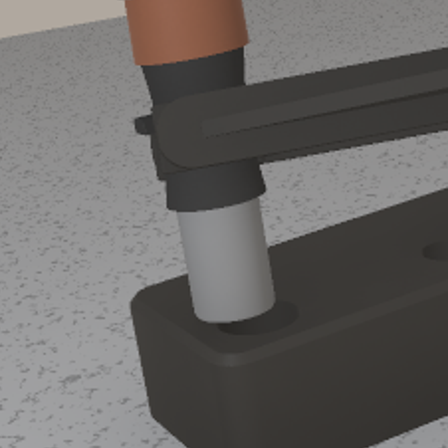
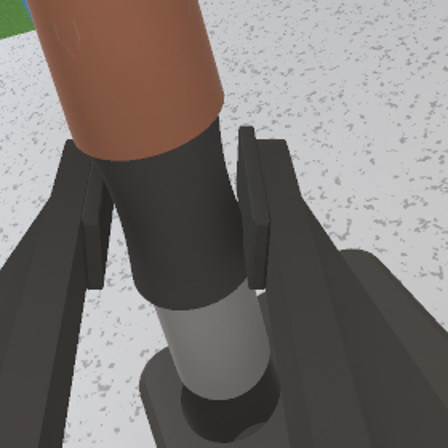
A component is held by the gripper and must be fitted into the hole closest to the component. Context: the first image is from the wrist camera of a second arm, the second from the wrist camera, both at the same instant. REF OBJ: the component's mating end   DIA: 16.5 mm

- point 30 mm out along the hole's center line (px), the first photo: [236, 176]
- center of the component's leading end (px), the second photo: [223, 356]
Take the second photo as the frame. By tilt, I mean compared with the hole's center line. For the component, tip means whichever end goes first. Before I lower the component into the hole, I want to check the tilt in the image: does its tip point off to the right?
No
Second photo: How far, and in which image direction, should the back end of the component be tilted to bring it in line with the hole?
5.1° to the left
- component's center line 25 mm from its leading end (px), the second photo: [190, 249]
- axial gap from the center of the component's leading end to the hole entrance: 2.7 mm
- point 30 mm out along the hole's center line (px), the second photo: [171, 262]
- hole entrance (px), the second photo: [230, 389]
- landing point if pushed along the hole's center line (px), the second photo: [228, 366]
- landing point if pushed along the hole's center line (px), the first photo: [237, 321]
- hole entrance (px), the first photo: [257, 317]
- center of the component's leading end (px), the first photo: [235, 308]
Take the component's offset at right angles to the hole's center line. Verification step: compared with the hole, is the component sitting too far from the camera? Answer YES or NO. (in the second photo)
YES
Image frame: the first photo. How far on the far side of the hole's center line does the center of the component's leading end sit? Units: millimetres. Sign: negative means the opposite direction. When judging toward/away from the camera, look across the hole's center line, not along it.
-0.5
